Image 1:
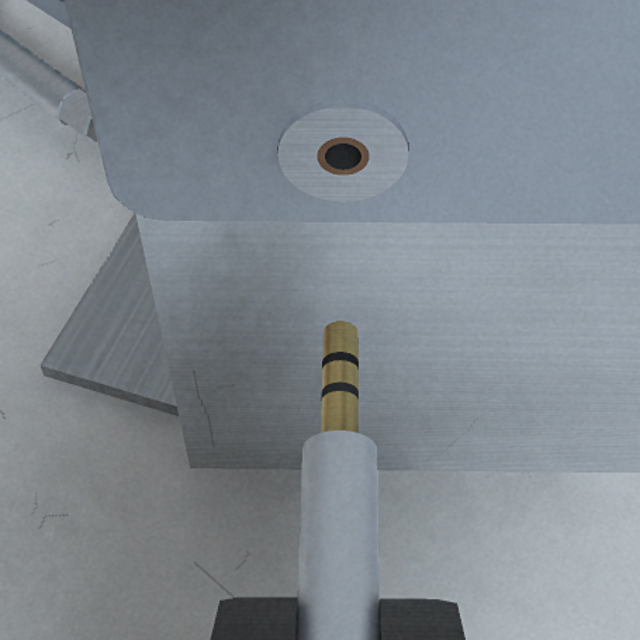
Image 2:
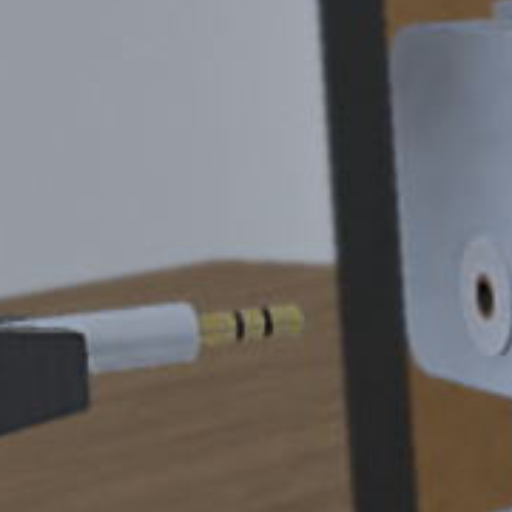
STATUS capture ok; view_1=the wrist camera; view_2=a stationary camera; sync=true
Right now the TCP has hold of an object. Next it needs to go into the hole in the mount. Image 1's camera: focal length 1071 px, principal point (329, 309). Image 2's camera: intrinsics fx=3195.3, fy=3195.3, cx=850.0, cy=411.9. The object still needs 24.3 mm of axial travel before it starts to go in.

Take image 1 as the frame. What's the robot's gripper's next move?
It's lined up and straight, so push it straight in.
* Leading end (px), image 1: (340, 327)
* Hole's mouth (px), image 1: (343, 156)
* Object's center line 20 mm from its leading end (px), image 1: (339, 509)
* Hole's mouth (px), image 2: (485, 296)
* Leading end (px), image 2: (300, 318)
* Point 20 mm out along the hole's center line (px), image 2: (334, 314)
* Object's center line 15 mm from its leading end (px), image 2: (180, 332)
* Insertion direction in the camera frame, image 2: [0.85, -0.13, 0.51]
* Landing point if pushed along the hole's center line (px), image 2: (484, 296)
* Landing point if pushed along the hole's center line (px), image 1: (342, 156)
